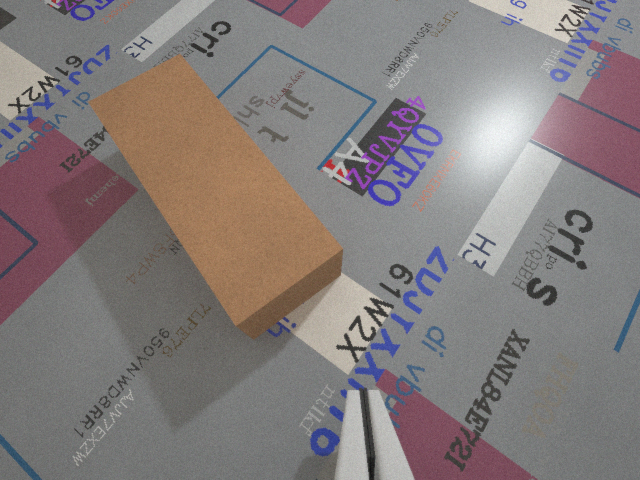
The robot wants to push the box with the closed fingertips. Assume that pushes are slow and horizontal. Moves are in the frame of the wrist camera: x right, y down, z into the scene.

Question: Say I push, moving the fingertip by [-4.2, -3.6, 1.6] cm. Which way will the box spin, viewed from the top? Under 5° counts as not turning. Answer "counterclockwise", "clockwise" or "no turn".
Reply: clockwise

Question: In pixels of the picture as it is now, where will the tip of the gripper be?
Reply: [236, 280]
